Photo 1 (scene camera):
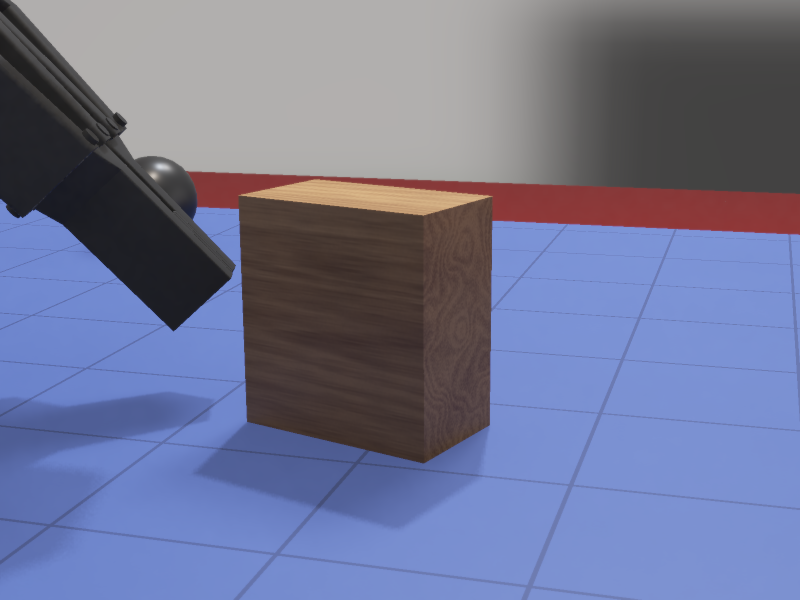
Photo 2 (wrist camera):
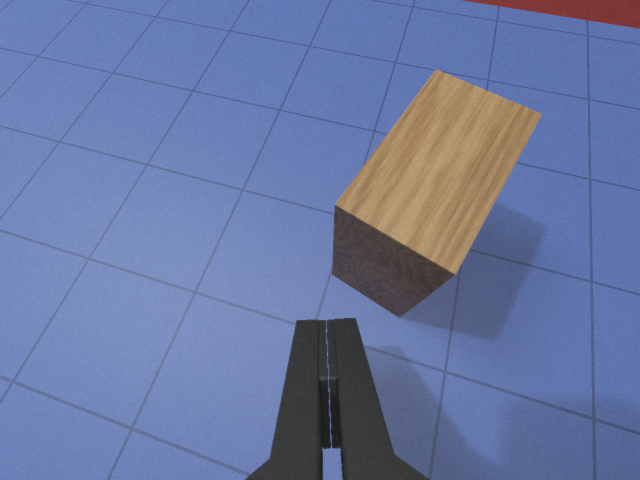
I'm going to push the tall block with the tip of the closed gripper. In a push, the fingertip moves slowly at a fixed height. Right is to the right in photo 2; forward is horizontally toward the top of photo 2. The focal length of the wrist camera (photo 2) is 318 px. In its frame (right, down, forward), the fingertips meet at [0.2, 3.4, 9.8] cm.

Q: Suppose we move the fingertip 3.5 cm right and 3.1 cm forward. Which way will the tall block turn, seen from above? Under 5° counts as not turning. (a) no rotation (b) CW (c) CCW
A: c
